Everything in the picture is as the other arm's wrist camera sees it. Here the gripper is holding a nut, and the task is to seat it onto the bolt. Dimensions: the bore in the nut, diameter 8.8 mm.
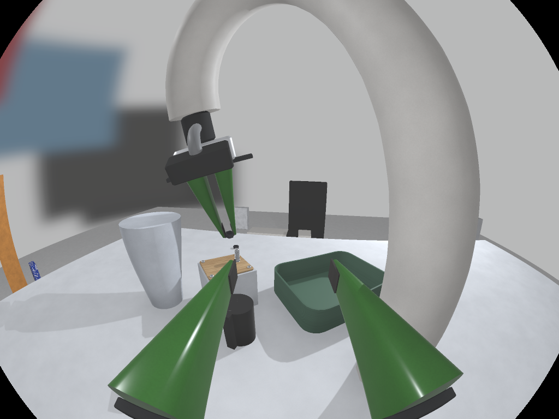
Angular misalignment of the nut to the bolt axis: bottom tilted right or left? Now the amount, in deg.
Can't tell exactly from this view: somewhere between 10° left and 18° right. I'd look again from closer, or from another side.

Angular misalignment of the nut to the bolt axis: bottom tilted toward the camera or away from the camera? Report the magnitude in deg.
Unclear from this view: probably between 12° away and 40° away. I'd look again from closer, or from another side.

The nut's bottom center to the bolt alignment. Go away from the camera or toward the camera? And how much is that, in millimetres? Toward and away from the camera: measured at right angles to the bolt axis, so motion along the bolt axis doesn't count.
Unclear from this view: probably between 55 mm toward and 39 mm toward. A closer look or another angle would help.

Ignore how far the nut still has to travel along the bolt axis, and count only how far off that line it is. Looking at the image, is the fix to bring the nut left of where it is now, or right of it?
The fix is to bring it right.
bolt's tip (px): (236, 248)
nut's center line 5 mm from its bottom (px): (229, 233)
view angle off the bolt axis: 67°
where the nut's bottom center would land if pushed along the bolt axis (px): (230, 239)
